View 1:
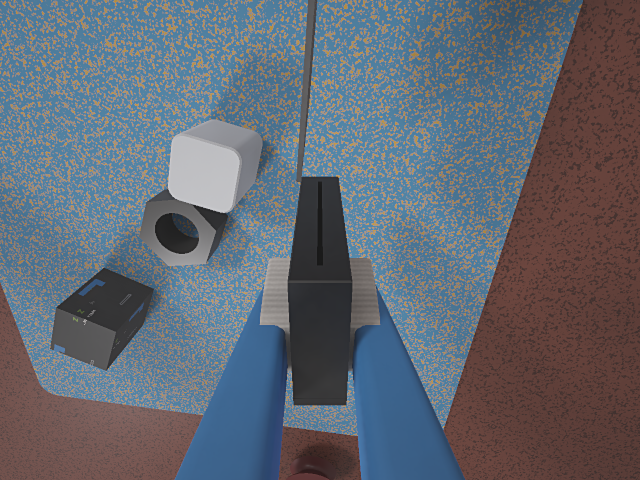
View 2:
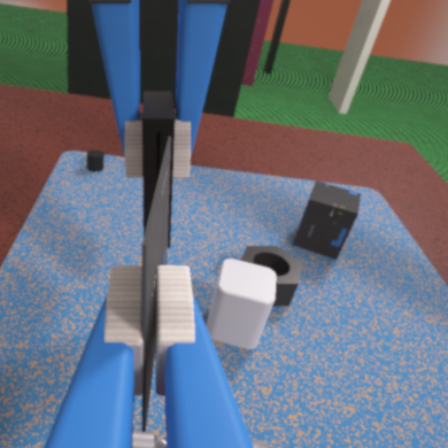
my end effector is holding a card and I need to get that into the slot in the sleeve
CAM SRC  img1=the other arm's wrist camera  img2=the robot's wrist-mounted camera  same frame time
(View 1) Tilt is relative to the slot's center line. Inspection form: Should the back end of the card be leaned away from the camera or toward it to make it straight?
The back end should be leaned 7.4° away from the camera.
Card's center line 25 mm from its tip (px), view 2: (163, 230)
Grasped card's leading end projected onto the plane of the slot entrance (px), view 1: (306, 225)
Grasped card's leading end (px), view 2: (167, 203)
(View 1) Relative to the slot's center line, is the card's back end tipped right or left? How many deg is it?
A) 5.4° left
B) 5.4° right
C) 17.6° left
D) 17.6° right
B
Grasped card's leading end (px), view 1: (304, 129)
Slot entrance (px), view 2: (157, 189)
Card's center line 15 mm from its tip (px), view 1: (309, 60)
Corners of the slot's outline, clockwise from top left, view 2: (157, 134), (160, 134), (158, 236), (155, 236)
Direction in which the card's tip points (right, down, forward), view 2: [0.10, -0.46, 0.88]
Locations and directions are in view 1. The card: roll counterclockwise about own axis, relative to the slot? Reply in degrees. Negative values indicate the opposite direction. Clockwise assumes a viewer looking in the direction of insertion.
0.0
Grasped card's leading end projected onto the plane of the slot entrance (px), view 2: (166, 175)
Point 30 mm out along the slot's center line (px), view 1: (319, 102)
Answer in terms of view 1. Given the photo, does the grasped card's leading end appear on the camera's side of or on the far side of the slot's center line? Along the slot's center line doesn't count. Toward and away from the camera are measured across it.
Camera's side
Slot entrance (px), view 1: (319, 214)
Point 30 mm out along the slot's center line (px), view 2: (158, 225)
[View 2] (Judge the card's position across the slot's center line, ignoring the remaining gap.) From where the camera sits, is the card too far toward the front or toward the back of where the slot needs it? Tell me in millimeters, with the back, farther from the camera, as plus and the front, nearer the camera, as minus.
-7 mm
